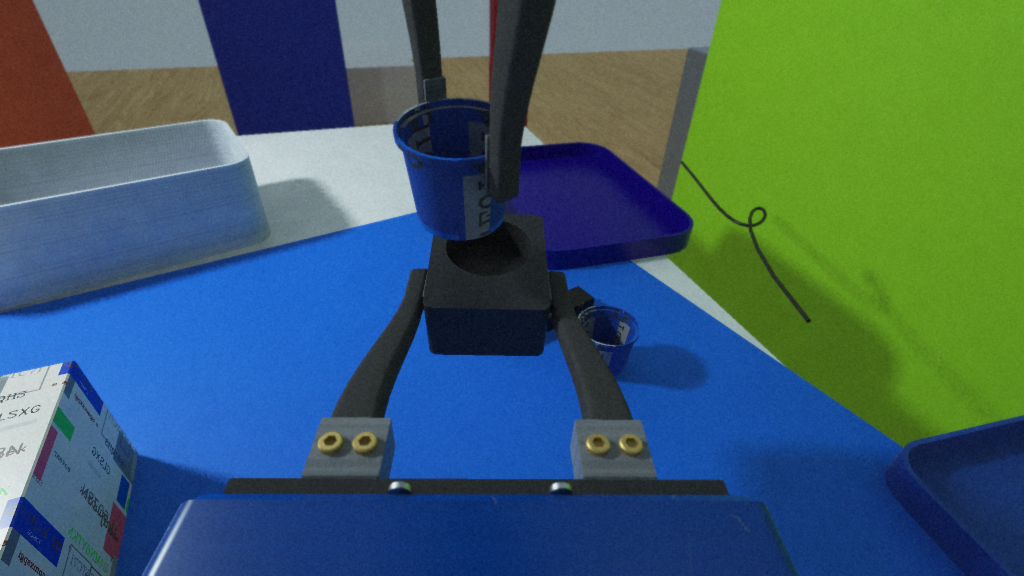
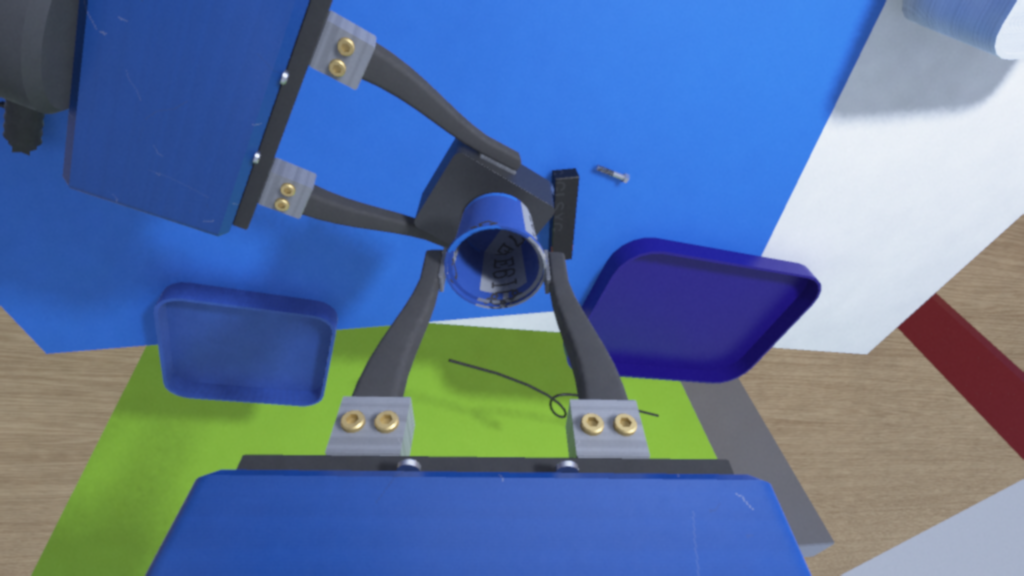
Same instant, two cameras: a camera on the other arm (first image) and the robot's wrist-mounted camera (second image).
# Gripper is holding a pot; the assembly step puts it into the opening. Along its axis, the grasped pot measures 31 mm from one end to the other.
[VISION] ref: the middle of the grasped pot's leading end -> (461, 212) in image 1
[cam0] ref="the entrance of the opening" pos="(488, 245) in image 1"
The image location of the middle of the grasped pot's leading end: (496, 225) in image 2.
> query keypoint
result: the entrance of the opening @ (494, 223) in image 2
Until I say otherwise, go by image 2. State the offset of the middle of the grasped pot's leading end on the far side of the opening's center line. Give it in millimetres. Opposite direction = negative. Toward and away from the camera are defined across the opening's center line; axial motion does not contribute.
-10.1
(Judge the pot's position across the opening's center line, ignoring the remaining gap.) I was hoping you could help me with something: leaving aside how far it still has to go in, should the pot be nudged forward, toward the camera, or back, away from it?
back
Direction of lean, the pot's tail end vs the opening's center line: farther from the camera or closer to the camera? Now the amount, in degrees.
0°
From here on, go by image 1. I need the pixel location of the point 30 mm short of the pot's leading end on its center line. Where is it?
(457, 128)
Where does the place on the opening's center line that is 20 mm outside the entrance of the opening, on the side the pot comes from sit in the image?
(489, 200)
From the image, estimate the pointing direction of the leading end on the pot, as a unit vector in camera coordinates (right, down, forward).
[-0.03, 0.70, 0.72]
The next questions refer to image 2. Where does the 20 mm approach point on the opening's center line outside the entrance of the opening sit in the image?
(494, 248)
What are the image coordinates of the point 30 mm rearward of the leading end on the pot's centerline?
(495, 269)
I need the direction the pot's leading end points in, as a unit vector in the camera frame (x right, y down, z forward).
[-0.01, -0.62, 0.79]
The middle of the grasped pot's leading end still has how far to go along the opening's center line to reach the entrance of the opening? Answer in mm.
18.2 mm
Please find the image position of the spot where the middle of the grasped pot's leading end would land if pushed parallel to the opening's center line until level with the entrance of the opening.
(497, 203)
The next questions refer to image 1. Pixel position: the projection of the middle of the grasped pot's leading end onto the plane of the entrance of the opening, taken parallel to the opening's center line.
(463, 253)
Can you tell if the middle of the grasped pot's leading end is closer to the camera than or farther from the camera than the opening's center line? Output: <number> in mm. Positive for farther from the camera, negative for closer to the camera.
-4.0
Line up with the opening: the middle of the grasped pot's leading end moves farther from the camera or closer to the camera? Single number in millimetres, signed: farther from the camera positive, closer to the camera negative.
4.0
